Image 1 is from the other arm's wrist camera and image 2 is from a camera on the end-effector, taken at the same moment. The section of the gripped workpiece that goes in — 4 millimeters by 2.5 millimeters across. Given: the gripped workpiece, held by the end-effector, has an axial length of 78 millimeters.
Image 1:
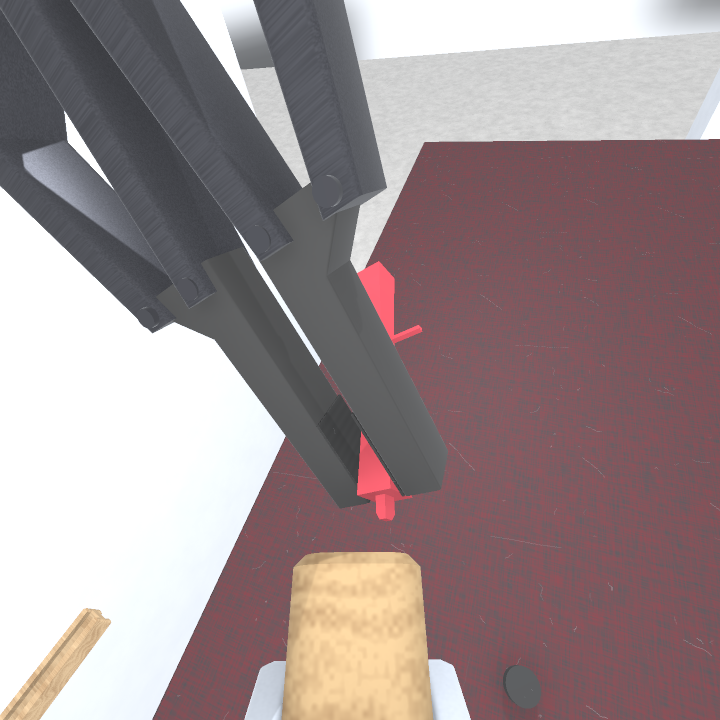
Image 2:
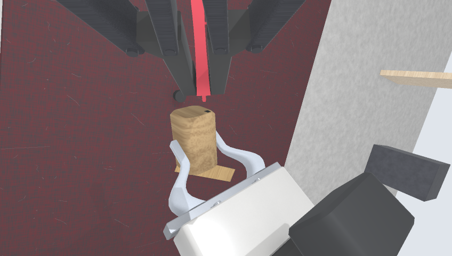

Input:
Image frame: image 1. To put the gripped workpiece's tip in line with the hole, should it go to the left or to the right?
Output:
Right
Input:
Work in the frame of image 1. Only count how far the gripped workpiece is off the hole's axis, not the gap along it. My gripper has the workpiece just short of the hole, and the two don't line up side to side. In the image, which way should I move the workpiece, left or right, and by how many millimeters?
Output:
Right, 1.2 mm
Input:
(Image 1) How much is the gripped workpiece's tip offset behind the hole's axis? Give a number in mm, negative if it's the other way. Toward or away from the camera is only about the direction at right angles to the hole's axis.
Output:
+1.4
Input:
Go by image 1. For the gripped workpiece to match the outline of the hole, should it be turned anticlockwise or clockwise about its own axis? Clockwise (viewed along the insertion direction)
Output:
Anticlockwise
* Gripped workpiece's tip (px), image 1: (385, 519)
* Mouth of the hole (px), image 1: (393, 554)
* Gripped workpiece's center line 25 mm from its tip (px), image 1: (381, 418)
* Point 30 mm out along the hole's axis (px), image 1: (386, 423)
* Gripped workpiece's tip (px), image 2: (204, 101)
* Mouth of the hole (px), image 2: (207, 111)
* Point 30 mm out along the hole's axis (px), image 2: (204, 67)
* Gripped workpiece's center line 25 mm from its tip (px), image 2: (201, 63)
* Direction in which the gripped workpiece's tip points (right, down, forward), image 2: [0.03, 0.93, 0.38]
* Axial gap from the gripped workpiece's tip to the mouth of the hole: 7.2 mm
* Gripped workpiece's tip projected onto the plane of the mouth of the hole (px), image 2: (205, 111)
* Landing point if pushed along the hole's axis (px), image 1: (387, 555)
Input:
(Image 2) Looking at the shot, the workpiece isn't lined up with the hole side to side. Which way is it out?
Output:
Left
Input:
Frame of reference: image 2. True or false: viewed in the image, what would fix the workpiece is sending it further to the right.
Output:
True
